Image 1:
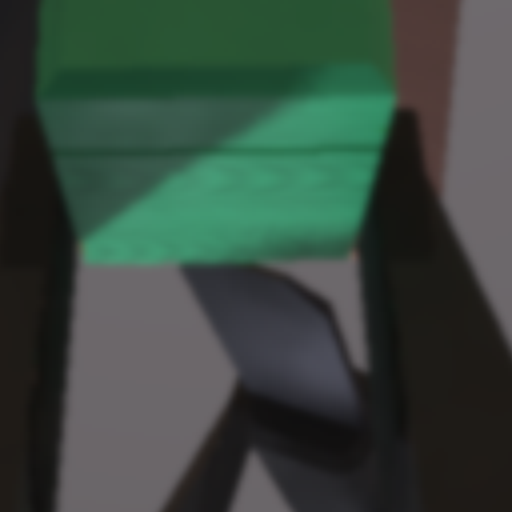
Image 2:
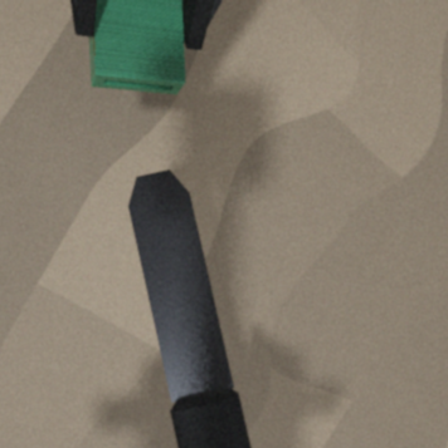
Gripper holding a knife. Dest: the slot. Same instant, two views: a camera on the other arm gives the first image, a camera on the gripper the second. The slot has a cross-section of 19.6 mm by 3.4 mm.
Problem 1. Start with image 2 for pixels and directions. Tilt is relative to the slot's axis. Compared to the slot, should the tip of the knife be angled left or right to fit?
Right.
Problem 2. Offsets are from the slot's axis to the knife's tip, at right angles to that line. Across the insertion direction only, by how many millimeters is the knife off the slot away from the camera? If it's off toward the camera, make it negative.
+0.9 mm
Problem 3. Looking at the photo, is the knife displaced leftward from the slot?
No
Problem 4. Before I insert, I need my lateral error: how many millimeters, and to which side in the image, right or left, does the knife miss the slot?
2.8 mm, right
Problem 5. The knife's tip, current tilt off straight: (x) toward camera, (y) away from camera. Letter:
y
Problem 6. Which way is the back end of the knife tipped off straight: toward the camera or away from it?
The back end is tipped toward the camera.
